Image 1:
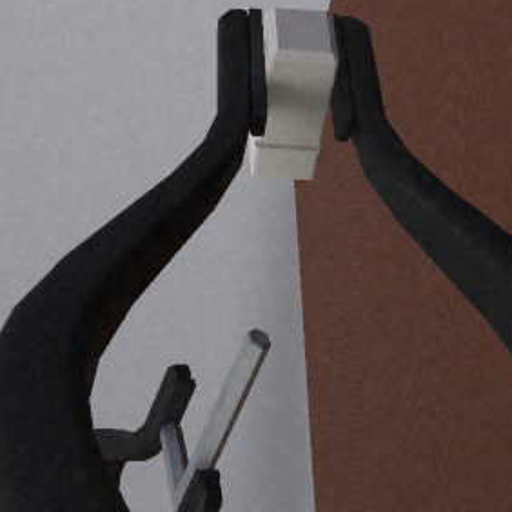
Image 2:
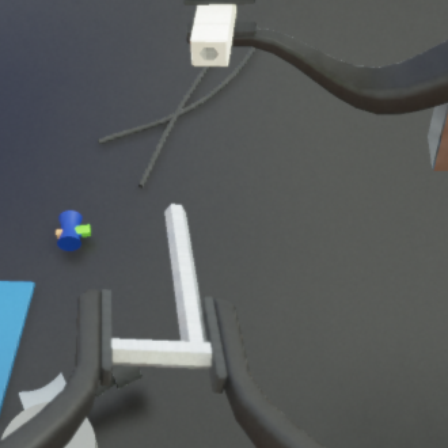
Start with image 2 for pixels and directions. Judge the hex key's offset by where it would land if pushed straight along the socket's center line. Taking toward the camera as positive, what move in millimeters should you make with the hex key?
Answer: 2.9 mm

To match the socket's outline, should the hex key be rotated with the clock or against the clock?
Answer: against

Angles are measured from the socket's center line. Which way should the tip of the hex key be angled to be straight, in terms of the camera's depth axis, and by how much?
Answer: Toward the camera, 17°

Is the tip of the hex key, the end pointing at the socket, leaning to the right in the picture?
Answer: No

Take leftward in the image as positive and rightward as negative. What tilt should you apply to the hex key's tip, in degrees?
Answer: -11°

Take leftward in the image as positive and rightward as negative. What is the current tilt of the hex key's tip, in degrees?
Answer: 11°

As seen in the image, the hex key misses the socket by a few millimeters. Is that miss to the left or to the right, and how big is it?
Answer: To the left, 1.2 mm

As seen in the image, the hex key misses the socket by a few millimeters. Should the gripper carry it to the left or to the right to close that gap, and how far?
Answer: To the right, 1.2 mm

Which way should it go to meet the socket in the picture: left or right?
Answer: Right
